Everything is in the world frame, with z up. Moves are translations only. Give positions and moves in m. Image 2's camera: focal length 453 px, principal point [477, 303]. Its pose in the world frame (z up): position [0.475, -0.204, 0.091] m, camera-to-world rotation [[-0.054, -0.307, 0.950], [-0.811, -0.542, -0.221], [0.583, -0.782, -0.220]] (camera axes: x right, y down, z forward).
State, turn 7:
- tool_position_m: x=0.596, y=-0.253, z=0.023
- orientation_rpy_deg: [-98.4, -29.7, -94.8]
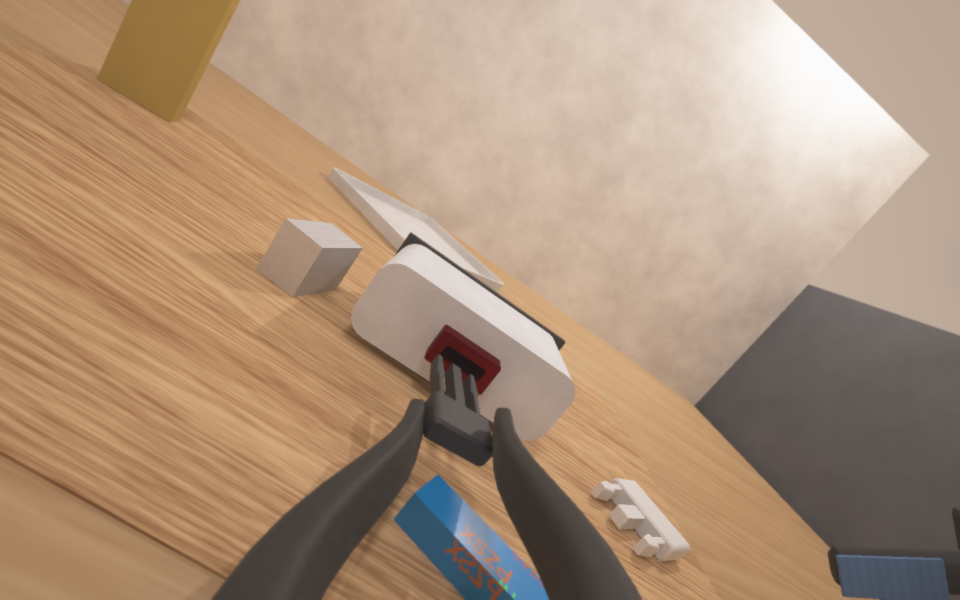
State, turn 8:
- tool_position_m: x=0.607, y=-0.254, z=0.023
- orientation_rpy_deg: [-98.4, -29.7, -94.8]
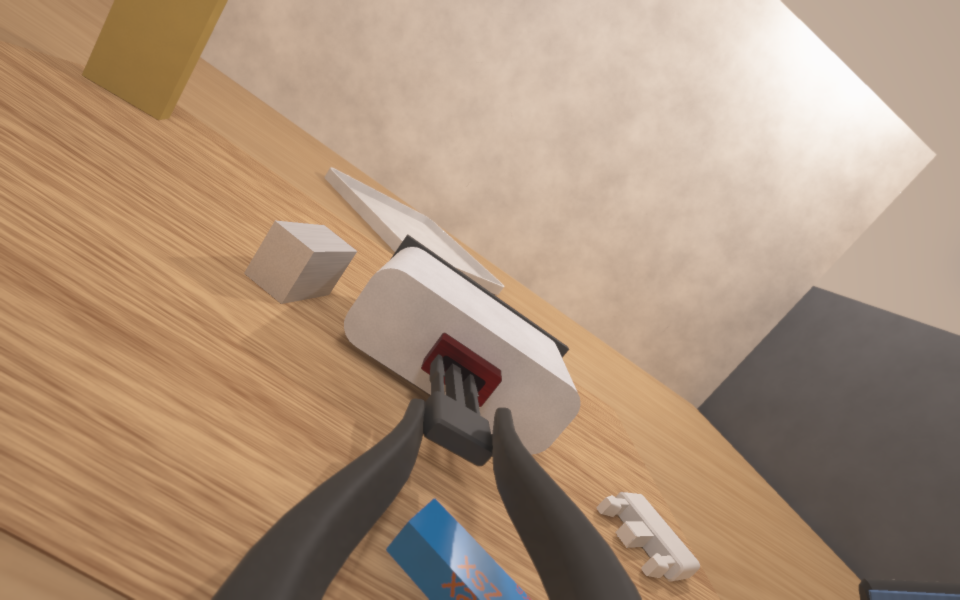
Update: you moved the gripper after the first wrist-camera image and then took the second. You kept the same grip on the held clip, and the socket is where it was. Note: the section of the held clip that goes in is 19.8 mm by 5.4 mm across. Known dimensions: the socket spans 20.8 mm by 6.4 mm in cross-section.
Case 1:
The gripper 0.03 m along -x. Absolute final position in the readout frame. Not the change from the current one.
x=0.577, y=-0.254, z=0.023
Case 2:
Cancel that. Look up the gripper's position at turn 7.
x=0.596, y=-0.253, z=0.023
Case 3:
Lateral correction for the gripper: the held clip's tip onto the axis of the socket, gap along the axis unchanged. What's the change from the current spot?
x=0.000, y=-0.004, z=0.000
